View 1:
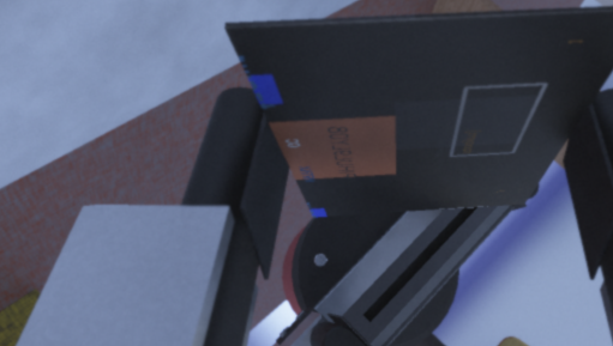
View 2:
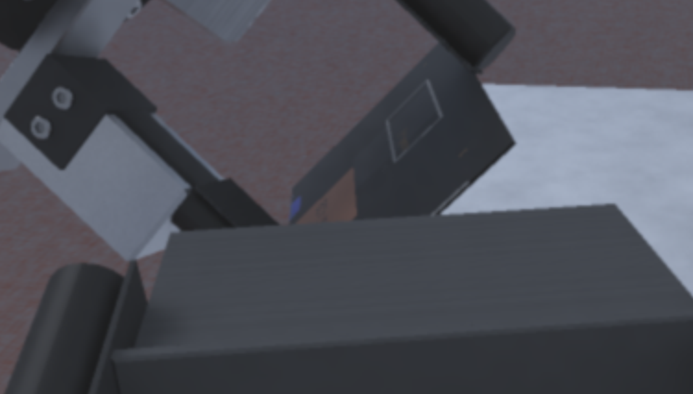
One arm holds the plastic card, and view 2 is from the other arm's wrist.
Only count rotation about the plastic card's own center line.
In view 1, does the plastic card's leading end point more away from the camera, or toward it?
Away
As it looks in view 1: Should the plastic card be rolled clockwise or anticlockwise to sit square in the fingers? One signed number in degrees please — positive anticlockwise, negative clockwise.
-4
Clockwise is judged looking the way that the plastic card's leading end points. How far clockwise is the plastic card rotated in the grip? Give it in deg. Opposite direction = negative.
-4
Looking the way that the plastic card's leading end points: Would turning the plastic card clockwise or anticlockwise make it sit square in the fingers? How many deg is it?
Clockwise, 4°
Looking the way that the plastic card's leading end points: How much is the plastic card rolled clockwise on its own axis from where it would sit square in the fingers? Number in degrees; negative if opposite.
-4
